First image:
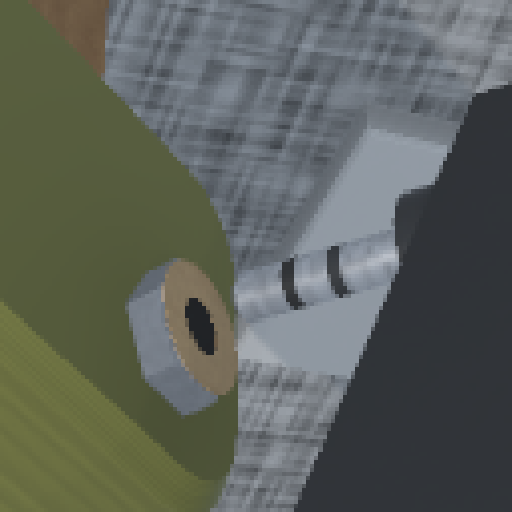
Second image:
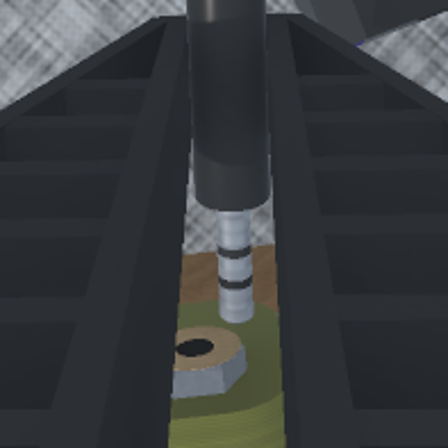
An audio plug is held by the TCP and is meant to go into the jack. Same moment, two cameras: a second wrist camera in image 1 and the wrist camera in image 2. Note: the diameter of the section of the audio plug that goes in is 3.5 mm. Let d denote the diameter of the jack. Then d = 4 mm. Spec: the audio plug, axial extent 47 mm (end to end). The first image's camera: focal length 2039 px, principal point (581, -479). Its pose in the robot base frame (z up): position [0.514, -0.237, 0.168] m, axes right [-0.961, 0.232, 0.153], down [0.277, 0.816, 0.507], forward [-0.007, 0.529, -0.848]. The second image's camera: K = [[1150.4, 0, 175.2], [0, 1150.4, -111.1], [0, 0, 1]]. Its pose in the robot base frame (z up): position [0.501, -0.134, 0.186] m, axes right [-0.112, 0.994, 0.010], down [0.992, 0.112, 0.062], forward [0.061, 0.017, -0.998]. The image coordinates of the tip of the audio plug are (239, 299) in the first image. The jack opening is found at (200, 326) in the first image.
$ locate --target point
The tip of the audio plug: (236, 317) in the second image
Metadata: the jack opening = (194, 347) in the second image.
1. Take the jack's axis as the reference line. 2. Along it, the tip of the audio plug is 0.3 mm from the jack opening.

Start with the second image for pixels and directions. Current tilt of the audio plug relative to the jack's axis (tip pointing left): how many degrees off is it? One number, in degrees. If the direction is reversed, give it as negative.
4
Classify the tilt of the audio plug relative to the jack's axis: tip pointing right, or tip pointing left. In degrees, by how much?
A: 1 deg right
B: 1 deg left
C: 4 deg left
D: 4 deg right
C
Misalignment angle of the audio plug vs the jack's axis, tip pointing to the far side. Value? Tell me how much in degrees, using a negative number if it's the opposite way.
8
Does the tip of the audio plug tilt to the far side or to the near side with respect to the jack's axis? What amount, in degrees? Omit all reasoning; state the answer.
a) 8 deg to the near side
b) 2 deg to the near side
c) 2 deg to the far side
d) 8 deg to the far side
d
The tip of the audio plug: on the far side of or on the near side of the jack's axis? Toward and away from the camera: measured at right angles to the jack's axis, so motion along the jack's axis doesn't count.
far side
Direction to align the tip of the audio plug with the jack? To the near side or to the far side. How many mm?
5.0 mm to the near side
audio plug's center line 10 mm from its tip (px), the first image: (366, 263)
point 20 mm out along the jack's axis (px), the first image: (457, 205)
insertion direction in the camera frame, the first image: [-0.88, 0.45, 0.11]
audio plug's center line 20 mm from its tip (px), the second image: (230, 138)
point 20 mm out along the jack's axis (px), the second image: (172, 153)
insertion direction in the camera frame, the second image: [0.11, 0.99, 0.06]
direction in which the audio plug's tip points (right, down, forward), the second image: [0.04, 0.98, 0.20]
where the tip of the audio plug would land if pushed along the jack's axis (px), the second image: (237, 320)
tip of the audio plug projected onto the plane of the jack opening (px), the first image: (235, 301)
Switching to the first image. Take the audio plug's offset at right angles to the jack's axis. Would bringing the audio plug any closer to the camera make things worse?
No
